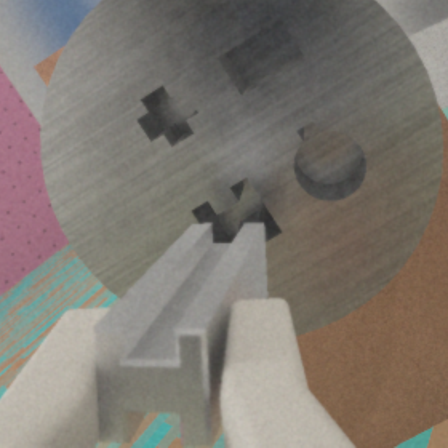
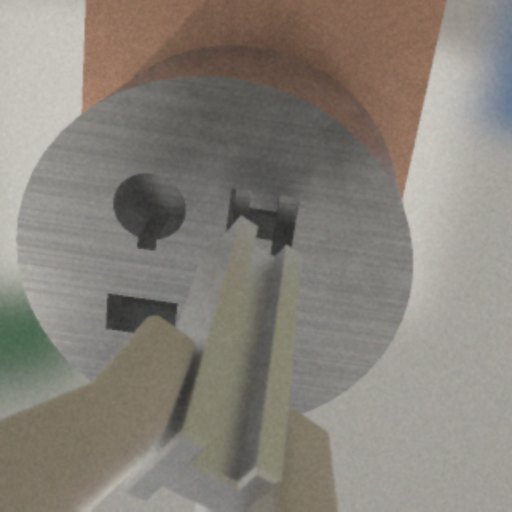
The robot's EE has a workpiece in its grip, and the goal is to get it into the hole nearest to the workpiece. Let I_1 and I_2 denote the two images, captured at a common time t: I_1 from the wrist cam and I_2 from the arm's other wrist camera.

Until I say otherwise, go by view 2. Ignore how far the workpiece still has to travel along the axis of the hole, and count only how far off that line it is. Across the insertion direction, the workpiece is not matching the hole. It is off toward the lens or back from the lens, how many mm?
Toward the lens, 1.1 mm.
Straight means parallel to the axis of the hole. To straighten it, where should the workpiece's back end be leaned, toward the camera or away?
It should be leaned toward the camera.
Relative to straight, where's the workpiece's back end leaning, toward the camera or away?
It's leaning away from the camera.
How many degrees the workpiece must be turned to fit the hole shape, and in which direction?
29° counterclockwise
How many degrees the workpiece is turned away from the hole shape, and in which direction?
29° clockwise
